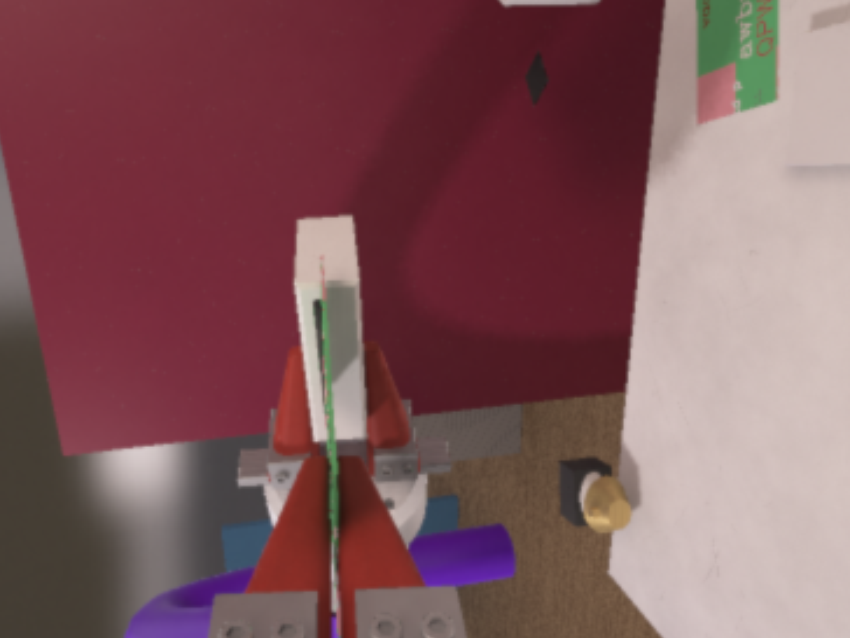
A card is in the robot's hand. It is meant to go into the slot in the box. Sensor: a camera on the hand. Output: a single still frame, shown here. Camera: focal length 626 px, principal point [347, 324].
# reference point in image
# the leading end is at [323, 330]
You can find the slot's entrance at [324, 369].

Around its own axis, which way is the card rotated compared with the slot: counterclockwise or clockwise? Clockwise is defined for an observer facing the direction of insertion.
Clockwise

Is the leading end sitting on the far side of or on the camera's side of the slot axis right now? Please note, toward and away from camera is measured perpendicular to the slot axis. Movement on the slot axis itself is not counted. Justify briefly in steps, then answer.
Leading end at [323, 330], slot at [324, 369]
Gap along the axis ≈ 1.2 mm
Pushed straight in, it lands at [323, 328]
Its miss has a component of 40.7 px towards the camera
Scale that way ≈ 2.41 px/mm
Offset = 40.7 / 2.41 = 16.9 mm
Answer: Camera's side

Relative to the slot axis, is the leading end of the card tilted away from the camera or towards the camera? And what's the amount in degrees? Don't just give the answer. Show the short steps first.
If it were straight, the card would be seen about 36° from end-on
It's seen about 34° from end-on
Its back end leans 36 - 34 = 2° towards the camera, so its leading end points away from the camera
Answer: Away, 2°

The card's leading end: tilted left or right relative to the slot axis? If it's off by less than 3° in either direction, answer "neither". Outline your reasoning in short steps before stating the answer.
Leading end at [323, 330]
50 mm back along its center line: [330, 441]
If it were straight, that would be at [325, 447]
The difference has a component of 4.4 px right
At about 3.96 px/mm, that's 4.4 / 3.96 = 1.1 mm
Its back end leans asin(1.1 / 50) = 1° that way, so its leading end points left
Answer: neither

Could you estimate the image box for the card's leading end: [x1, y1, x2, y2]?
[320, 259, 327, 393]

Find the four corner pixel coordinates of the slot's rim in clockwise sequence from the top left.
[312, 300], [322, 299], [334, 428], [326, 429]

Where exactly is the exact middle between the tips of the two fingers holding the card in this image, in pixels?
[333, 463]

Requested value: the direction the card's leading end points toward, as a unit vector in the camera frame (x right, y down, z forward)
[-0.06, -0.55, 0.83]
